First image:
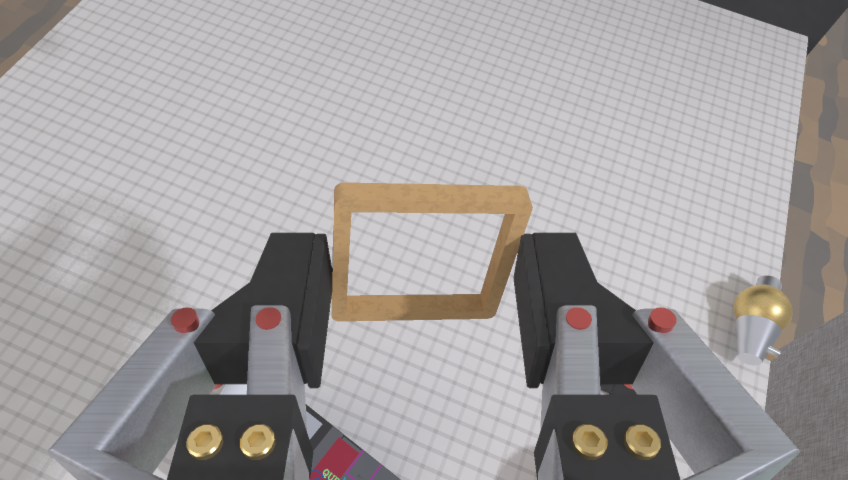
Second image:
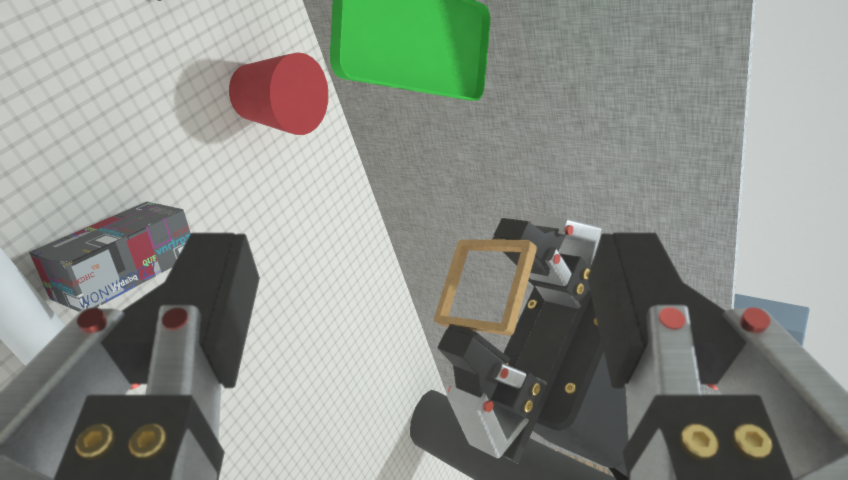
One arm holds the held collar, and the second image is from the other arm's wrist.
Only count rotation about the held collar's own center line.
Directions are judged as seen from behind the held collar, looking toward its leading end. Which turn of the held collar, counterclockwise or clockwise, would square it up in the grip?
Counterclockwise
